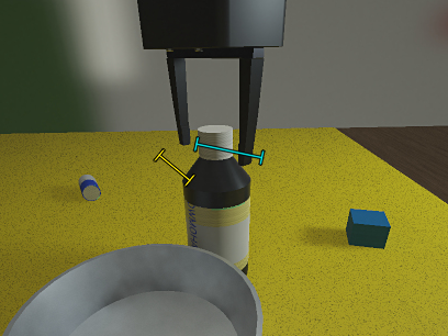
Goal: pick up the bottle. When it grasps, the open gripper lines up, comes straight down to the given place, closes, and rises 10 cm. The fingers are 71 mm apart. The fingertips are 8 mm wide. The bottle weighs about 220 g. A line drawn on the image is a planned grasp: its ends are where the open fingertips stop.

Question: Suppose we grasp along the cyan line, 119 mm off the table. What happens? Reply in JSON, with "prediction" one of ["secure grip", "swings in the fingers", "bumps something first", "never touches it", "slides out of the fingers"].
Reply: {"prediction": "slides out of the fingers"}
